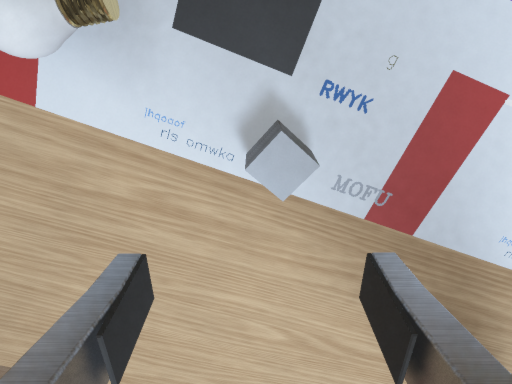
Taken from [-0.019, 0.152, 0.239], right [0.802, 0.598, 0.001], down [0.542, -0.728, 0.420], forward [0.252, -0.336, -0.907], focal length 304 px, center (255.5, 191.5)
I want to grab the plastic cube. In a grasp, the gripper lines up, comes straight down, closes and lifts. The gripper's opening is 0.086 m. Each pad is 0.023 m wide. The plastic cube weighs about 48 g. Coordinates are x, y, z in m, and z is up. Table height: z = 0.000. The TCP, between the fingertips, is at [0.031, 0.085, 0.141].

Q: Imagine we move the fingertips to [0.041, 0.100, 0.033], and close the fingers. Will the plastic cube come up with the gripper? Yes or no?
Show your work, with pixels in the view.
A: Open fingertips: [219, 169] and [338, 168]
Their height above the table: 0.033 m
Way in: clear.
The fingers overlap it by 0.005 m from their tips.
Width at the pads: 0.052 m
Once gripped, the pads press on it head-on.
Weight: about 48 g
Center of mass: [280, 159], 0.002 m horizontally from the middle of where it's gripped
The pads can hold that.
Answer: Yes
